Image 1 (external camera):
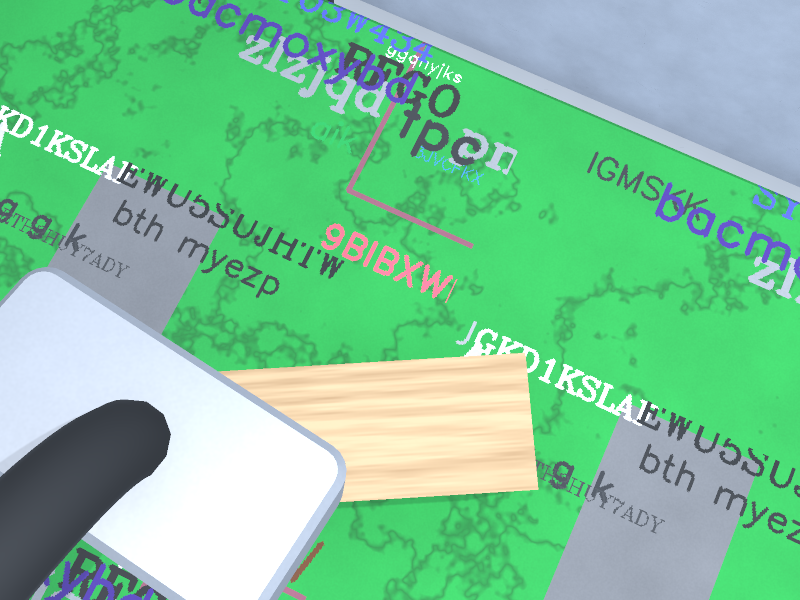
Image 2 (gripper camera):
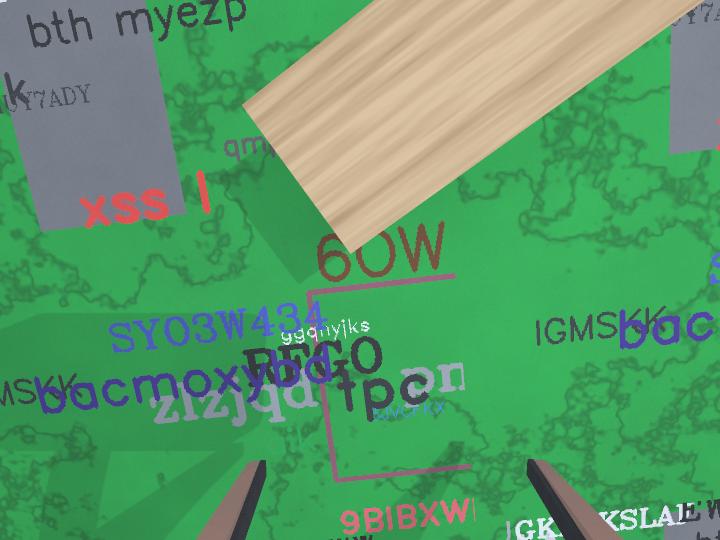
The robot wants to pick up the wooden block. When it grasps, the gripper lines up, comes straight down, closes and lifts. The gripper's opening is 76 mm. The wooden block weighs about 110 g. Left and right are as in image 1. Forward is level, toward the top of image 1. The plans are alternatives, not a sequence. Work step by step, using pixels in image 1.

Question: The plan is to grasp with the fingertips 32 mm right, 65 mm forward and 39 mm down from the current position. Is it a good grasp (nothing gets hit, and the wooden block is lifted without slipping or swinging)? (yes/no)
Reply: Open fingertips: (182, 440) and (356, 554)
Their height above the table: -4 mm
Way in: a finger hits the table at (361, 549).
Answer: no

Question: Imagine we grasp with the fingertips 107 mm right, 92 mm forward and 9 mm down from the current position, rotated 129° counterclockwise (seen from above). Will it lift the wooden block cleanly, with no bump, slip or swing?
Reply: Open fingertips: (464, 303) and (498, 531)
Their height above the table: 26 mm
Way in: clear.
The fingers overlap it by 17 mm from their tips.
Width at the pads: 42 mm
Once gripped, the pads press on it head-on.
Weight: about 110 g
Center of mass: (375, 434), 36 mm horizontally from the middle of where it's gripped
The pads can hold that.
Answer: Yes.
